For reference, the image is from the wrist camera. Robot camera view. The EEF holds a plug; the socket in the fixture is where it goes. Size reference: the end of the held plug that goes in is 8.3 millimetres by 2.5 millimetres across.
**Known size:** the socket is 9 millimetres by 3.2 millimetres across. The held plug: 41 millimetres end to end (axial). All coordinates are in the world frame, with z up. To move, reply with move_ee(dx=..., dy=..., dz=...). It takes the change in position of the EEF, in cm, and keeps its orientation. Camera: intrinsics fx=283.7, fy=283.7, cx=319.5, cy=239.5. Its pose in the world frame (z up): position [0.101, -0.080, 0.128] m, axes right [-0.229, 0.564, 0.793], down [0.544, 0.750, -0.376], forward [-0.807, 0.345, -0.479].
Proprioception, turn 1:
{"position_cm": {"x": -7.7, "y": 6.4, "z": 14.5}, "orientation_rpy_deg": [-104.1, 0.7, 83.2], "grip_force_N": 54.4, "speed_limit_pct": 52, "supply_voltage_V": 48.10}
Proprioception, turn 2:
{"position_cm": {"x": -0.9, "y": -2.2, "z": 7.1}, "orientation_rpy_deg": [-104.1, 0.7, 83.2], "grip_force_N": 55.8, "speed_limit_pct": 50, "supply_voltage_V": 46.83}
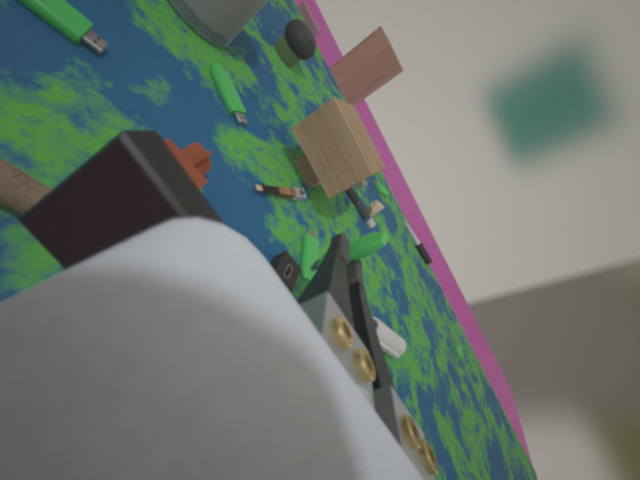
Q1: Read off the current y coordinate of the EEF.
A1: -2.2 cm
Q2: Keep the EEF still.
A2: move_ee(dx=0.0, dy=0.0, dz=0.0)
